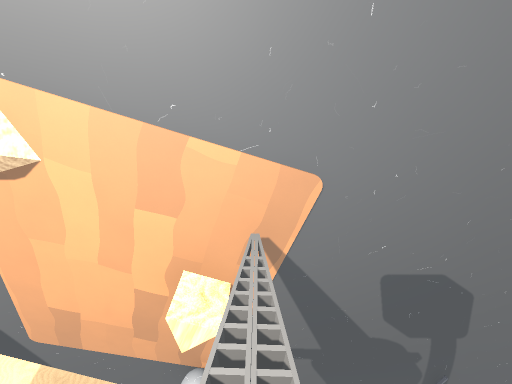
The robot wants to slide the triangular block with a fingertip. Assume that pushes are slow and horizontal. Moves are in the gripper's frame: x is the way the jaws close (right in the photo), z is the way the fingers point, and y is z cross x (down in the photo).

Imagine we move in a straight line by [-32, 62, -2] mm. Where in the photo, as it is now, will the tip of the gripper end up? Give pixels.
[213, 292]

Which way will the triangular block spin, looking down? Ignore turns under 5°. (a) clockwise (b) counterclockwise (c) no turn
a
